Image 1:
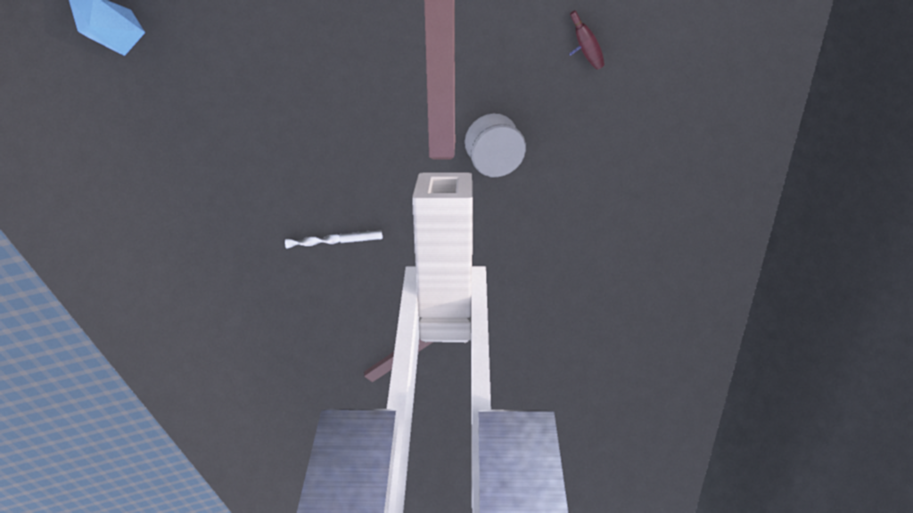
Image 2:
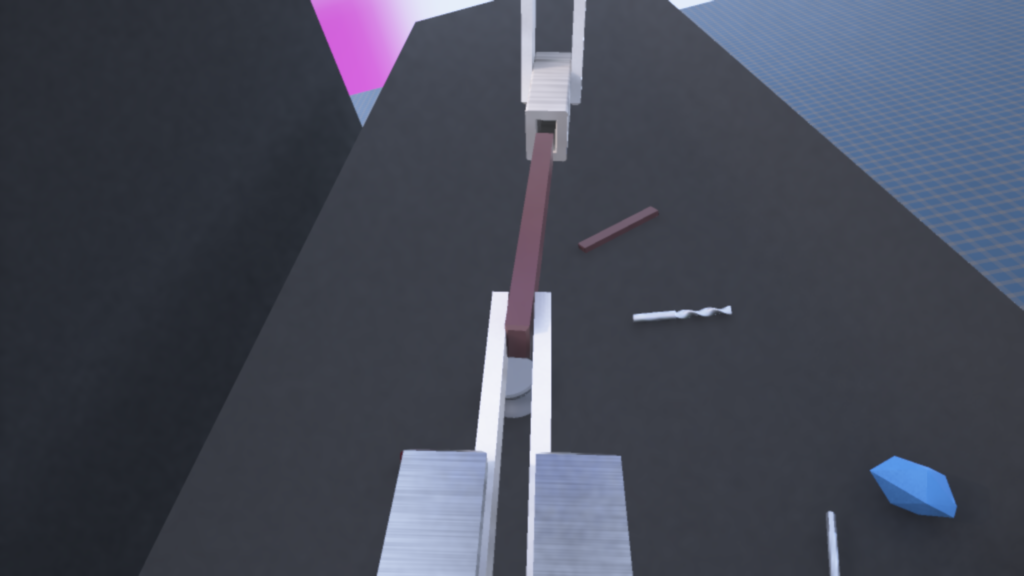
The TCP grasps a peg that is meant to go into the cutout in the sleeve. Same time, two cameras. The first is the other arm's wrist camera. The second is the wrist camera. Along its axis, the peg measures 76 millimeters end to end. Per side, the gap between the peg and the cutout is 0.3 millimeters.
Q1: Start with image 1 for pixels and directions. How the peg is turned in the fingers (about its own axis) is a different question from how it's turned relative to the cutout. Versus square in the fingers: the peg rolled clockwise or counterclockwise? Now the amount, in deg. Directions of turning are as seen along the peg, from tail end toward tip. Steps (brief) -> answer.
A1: Across its tip, its midline runs from (434, 152) to (451, 152)
Square in the fingers, that would run from (434, 152) to (451, 152)
So it's rolled about 0°
Final answer: 0°

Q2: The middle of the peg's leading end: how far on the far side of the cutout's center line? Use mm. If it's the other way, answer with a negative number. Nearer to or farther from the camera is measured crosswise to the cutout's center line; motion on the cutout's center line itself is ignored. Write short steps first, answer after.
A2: Image 1: tip at (442, 152), cutout at (443, 184)
Image 2: tip at (544, 147), cutout at (546, 136)
Let g be the gap along the axis, d the offset away from image 1's camera, and s the offset to the right in image 1
s ≈ -0.1 mm
In image 1 it looks 6.9 mm out along the axis: 0.95 g + 0.32 d = 6.9
In image 2 it looks 3.1 mm out along the axis: 0.56 g + 0.82 d + 0.12 s = 3.1
Solving: g = 7.8 mm, d = -1.5 mm
Final answer: -1.5

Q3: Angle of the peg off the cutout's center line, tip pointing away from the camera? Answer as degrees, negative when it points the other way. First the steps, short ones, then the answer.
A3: Tip at (442, 152)
20 mm back along its center line: (441, 55)
If it were straight, that would be at (440, 54)
The difference has a component of 0.6 px toward the camera
At about 0.5 px/mm, that's 0.6 / 0.5 = 1.2 mm
Its tail end leans asin(1.2 / 20) = 3° that way, so its tip points away from the camera
Final answer: 3
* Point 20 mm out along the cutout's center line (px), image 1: (442, 93)
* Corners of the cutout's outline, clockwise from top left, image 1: (432, 177), (456, 177), (455, 192), (429, 192)
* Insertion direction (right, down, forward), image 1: [0.01, 0.90, 0.44]
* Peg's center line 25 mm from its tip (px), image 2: (537, 197)
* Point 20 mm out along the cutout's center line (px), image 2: (541, 176)
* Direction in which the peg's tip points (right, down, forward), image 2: [0.11, -0.70, 0.70]
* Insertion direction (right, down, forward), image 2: [0.11, -0.74, 0.66]
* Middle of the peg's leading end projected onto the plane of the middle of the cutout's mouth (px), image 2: (546, 132)
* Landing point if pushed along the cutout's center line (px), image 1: (443, 186)
